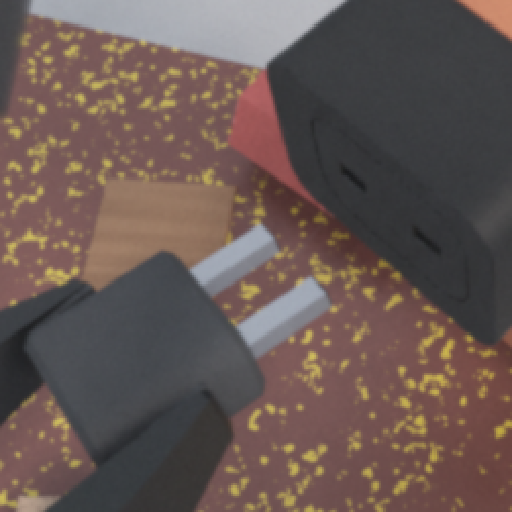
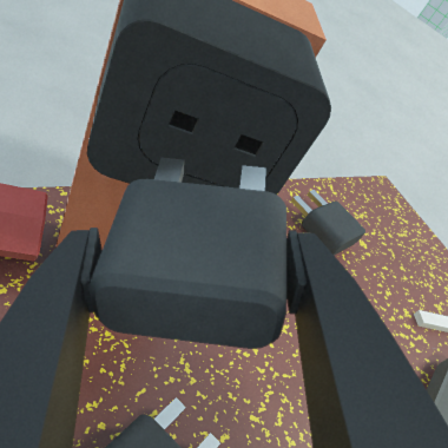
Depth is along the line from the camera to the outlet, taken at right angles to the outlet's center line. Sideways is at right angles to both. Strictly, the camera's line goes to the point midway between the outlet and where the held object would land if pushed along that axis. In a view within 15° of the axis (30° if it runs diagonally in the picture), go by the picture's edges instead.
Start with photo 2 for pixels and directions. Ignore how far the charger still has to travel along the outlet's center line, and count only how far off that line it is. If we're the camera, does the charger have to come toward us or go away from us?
away from us

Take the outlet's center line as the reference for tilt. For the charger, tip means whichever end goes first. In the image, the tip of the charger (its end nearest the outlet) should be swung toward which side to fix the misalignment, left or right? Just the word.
left

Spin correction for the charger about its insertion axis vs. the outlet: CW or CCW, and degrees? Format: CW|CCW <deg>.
CW 21

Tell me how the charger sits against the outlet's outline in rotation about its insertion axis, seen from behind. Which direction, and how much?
Counterclockwise, 21 degrees

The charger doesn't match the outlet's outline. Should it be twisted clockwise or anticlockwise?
clockwise

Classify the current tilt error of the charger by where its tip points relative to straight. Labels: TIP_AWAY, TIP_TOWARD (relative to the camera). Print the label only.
TIP_AWAY

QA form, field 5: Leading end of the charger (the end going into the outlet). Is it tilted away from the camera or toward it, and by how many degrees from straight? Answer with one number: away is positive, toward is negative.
4°

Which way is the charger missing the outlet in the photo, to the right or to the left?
It's missing it to the left.

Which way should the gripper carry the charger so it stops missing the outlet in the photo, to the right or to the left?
It should carry it to the right.
